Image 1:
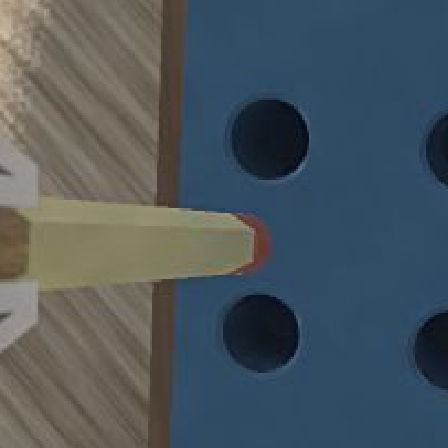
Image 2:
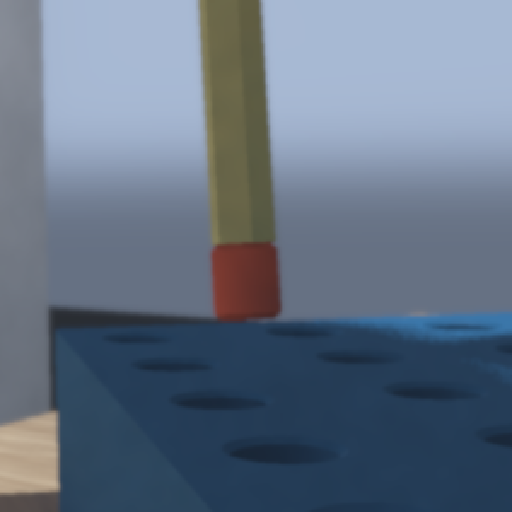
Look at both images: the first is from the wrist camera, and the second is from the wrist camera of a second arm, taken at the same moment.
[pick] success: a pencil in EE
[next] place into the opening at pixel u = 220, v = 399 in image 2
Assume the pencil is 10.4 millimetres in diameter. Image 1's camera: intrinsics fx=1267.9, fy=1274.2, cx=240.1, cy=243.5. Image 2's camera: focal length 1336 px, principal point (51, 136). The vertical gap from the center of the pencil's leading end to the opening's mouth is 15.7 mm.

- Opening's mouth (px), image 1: (268, 139)
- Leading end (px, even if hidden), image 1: (245, 243)
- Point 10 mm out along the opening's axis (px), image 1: (255, 141)
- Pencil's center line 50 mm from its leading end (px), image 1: (156, 243)
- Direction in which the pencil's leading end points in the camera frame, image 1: [0.25, 0.00, 0.97]
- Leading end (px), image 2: (248, 319)
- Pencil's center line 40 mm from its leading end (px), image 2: (233, 64)
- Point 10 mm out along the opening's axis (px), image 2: (219, 339)
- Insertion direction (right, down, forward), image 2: [0.02, 1.00, -0.01]
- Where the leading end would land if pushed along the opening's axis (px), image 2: (250, 421)
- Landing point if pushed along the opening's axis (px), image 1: (265, 234)
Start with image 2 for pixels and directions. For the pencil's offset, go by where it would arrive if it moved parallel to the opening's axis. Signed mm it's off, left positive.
-4.7 mm
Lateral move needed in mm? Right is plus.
-4.7 mm
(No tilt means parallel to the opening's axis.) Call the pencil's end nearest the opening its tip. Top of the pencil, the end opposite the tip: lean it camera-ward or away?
Camera-ward
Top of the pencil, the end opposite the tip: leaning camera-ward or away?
Away
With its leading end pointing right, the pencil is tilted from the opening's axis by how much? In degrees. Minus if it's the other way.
2
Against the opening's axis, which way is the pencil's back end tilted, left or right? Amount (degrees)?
Left, 2 deg
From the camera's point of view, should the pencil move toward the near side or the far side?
Toward the far side.
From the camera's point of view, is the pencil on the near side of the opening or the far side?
The near side.
